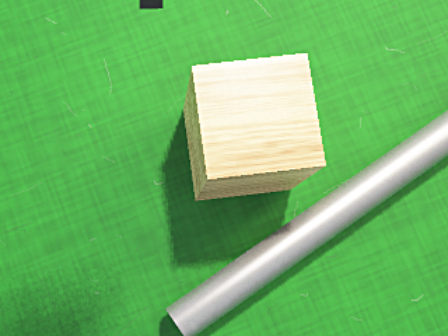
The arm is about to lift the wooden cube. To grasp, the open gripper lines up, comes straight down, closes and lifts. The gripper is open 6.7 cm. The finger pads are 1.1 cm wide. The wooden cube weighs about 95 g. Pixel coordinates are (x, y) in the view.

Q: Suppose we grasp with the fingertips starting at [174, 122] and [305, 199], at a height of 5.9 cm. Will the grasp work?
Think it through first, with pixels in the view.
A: Way in: clear.
Between the pads: nothing. They close 0.5 cm short of it.
Answer: No
